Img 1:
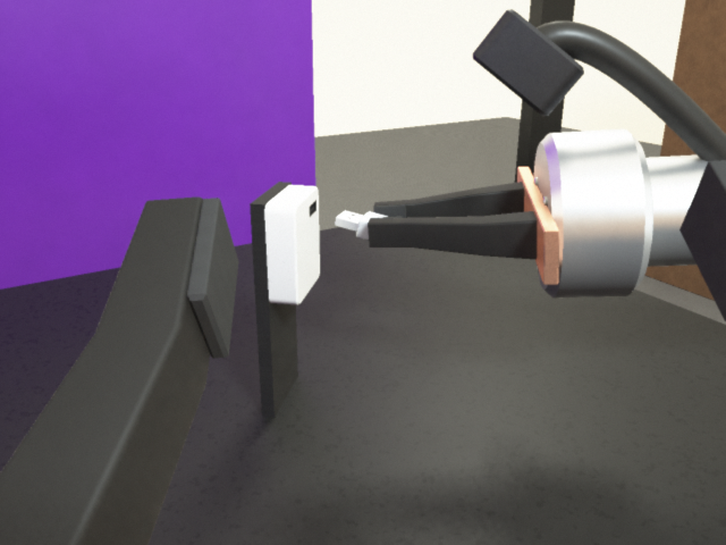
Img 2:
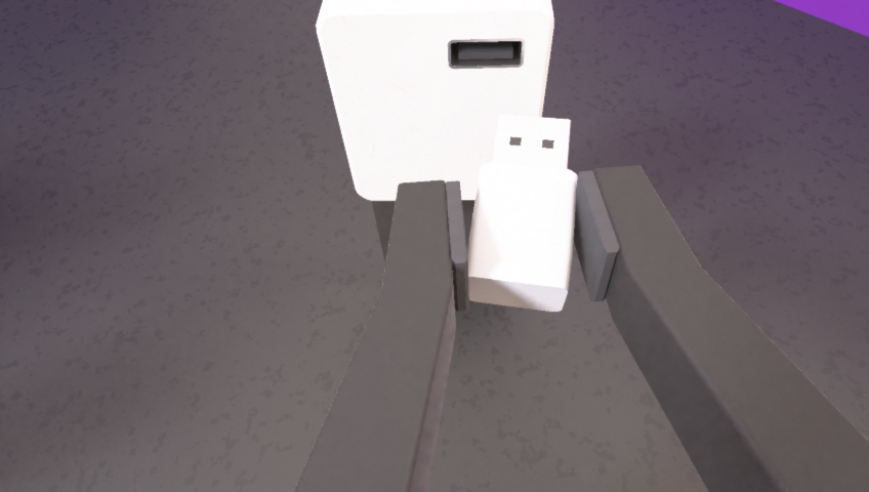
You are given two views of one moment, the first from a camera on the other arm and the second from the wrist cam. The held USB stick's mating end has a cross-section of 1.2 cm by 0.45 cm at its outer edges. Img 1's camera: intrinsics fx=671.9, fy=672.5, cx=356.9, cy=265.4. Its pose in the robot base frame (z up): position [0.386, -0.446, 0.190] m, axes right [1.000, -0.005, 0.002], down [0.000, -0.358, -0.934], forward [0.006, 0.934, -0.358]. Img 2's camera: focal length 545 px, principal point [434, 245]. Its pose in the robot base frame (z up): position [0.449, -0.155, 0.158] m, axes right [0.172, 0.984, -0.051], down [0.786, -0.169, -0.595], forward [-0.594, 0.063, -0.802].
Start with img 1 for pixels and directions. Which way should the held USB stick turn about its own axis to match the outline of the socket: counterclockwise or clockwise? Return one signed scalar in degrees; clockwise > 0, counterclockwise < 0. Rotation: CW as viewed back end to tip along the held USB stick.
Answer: 1
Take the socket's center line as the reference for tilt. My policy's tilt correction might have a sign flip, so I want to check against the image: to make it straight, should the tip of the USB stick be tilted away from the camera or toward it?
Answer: The tip should be tilted toward the camera.
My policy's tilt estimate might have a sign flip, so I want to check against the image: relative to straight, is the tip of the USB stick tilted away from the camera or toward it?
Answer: The tip is tilted away from the camera.
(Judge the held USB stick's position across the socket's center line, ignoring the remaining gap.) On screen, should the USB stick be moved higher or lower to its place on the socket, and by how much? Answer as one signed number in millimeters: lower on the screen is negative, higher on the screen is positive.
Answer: +3.8 mm
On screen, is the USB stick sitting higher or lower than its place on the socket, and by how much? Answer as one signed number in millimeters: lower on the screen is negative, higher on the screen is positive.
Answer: -3.8 mm
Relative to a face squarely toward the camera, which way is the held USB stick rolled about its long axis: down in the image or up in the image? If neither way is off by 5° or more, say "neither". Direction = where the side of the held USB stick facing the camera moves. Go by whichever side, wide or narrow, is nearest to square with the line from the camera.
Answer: Down
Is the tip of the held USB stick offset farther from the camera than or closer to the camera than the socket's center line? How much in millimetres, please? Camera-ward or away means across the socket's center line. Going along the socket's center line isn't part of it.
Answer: Farther, 9.7 mm
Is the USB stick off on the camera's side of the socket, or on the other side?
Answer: the other side
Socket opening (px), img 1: [313, 208]
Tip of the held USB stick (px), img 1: [339, 217]
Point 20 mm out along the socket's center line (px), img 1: [353, 210]
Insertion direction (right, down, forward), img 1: [-0.98, -0.07, 0.19]
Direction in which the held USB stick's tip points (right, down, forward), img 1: [-0.93, -0.27, 0.26]
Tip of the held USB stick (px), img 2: [533, 124]
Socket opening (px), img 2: [485, 53]
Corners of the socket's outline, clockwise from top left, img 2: [450, 42], [522, 40], [520, 64], [451, 66]
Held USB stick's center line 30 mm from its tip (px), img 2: [515, 282]
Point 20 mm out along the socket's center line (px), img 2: [488, 130]
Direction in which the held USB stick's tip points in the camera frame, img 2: [0.17, -0.88, 0.45]
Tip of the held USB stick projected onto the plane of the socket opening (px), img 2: [529, 83]
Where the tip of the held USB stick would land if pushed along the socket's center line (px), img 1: [317, 216]
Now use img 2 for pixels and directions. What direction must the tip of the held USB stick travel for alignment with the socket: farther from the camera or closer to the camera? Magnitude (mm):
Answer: Closer, 7.4 mm
